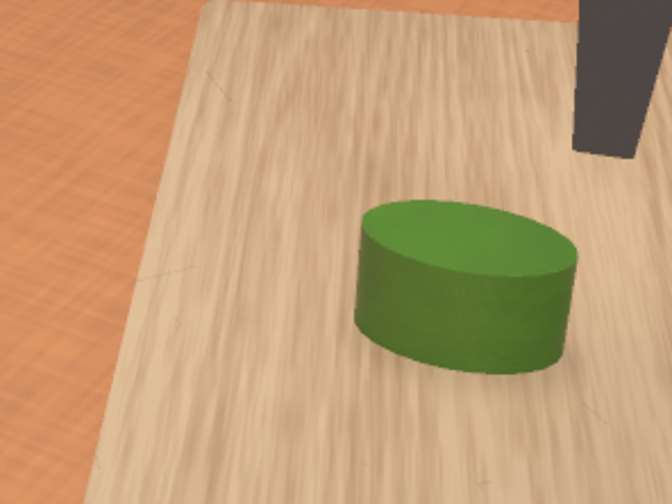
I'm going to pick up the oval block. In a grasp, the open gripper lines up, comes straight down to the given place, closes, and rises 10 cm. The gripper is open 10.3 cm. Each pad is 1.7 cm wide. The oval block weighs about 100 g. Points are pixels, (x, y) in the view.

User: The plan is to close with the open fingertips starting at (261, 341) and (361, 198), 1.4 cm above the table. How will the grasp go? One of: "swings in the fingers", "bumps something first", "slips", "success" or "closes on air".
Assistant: closes on air
